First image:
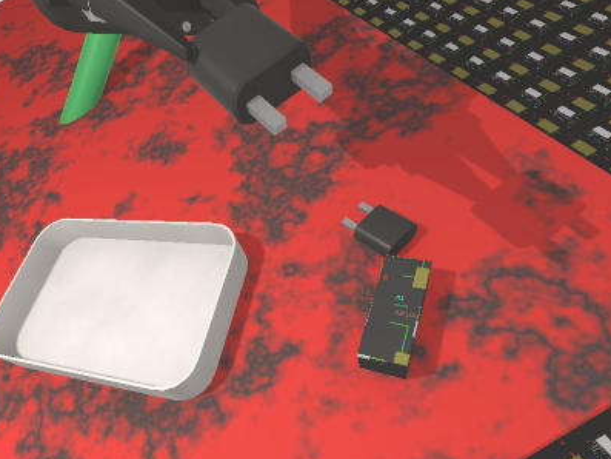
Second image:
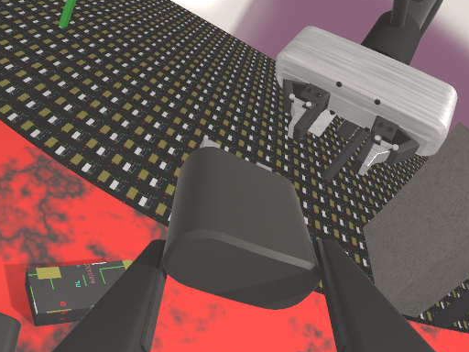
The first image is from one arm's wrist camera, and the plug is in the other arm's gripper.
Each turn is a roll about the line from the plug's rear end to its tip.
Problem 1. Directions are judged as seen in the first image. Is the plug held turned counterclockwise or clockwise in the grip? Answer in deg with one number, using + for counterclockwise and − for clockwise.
+29
